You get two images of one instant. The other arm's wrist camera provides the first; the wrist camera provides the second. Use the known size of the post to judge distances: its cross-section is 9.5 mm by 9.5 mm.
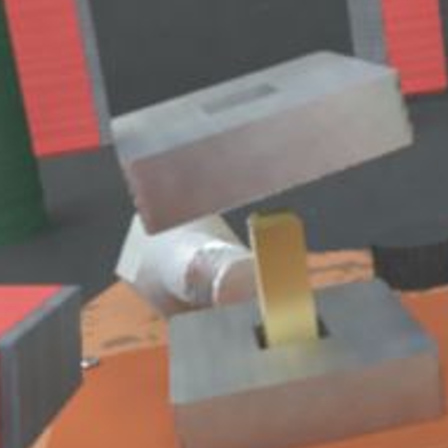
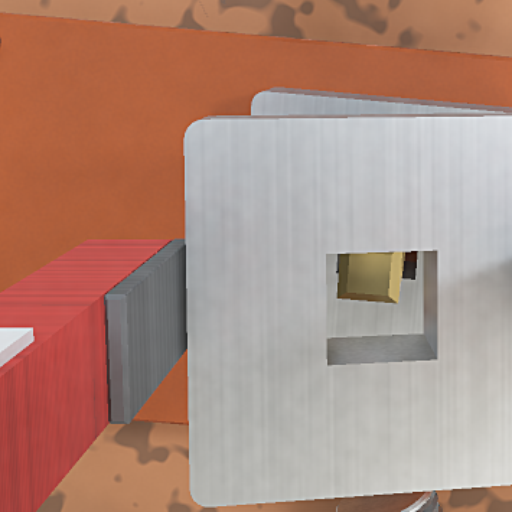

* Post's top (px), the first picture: [272, 212]
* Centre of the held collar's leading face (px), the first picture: [258, 162]
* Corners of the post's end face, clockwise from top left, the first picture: [254, 211], [286, 206], [290, 212], [257, 218]
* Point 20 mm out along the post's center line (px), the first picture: [257, 110]
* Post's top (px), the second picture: [369, 273]
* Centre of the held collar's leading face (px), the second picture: [373, 286]
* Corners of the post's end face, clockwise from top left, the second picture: [349, 251], [391, 254], [388, 295], [346, 292]
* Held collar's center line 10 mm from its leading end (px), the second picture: [380, 302]
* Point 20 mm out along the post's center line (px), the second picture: [358, 313]
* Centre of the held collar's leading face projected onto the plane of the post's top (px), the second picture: [378, 267]
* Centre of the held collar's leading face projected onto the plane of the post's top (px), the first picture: [266, 214]
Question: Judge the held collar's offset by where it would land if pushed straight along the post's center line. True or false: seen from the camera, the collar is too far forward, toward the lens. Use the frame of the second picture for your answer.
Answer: True
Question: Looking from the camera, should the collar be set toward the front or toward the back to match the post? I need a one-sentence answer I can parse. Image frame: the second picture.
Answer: It should be set toward the back.
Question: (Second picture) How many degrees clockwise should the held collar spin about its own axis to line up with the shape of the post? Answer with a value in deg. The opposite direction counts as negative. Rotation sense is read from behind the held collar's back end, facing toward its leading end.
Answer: 5
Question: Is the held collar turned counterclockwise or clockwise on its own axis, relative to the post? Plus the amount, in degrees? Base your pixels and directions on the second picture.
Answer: Counterclockwise, 5 deg
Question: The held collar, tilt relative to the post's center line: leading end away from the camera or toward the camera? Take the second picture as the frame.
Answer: Away
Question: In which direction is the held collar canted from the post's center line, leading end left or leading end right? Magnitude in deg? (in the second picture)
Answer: Left, 8 deg
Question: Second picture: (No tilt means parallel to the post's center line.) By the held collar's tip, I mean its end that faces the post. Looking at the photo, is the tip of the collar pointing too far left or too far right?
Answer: It's pointing too far left.
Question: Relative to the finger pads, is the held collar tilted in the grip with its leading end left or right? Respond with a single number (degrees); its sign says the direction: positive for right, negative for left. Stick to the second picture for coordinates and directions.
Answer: -9
